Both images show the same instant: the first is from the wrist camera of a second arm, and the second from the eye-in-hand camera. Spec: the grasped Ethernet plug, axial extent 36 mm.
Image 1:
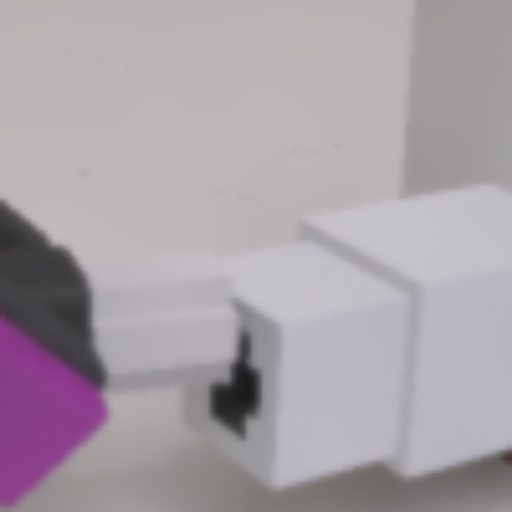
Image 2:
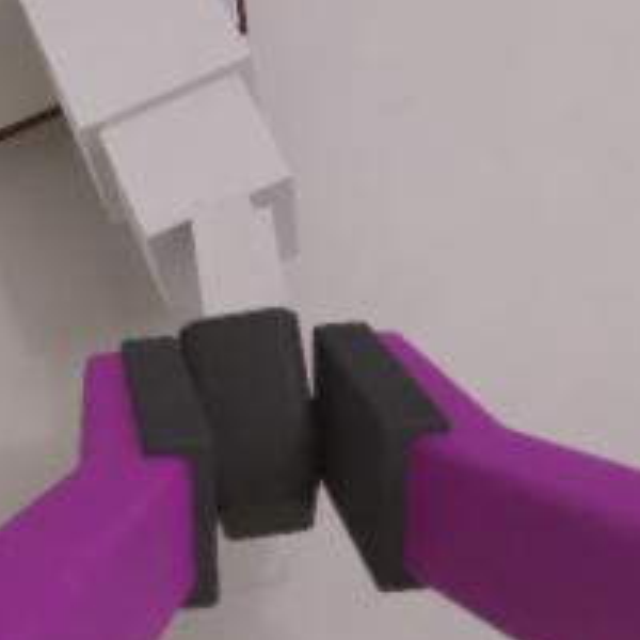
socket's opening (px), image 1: [228, 376]
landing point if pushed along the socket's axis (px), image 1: [231, 314]
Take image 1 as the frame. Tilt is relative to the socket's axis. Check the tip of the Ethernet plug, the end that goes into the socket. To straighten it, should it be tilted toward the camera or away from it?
Away from it
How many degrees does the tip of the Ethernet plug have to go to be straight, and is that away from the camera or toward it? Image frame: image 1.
14.1°, away from the camera
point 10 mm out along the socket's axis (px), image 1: [146, 396]
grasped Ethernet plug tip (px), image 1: [222, 316]
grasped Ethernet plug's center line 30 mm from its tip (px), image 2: [259, 470]
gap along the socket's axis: 1.0 mm
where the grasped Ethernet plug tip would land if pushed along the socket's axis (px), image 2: [220, 217]
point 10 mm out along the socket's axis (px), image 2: [260, 314]
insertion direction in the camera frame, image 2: [-0.34, -0.85, 0.41]
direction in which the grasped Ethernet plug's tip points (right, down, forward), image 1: [0.96, -0.16, 0.25]
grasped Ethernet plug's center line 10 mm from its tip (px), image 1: [127, 326]
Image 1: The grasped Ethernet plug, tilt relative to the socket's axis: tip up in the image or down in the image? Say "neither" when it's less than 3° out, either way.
down
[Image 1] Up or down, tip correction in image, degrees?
Up 6.7°
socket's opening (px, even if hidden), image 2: [227, 246]
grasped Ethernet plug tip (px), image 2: [224, 224]
